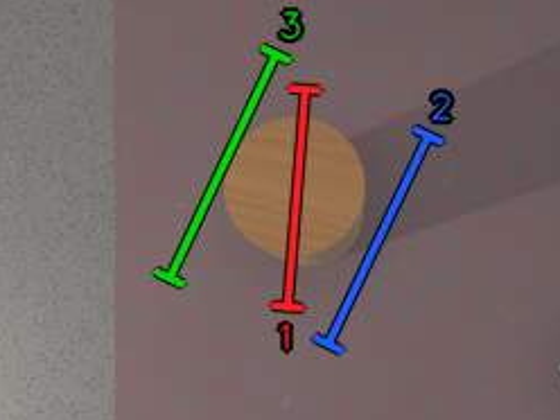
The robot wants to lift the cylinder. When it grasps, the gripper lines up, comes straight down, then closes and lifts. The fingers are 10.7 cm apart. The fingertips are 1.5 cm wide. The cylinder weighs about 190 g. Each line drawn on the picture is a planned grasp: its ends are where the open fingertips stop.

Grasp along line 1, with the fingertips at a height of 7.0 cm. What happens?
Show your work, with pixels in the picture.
Open fingertips: [287, 306] and [305, 89]
Way in: clear.
The fingers overlap it by 3.5 cm from their tips.
Width at the pads: 6.1 cm
Once gripped, the pads press on it head-on.
Weight: about 190 g
Center of mass: [303, 200], 0.2 cm horizontally from the middle of where it's gripped
The pads can hold that.
Answer: It's held firmly, and lifts cleanly.
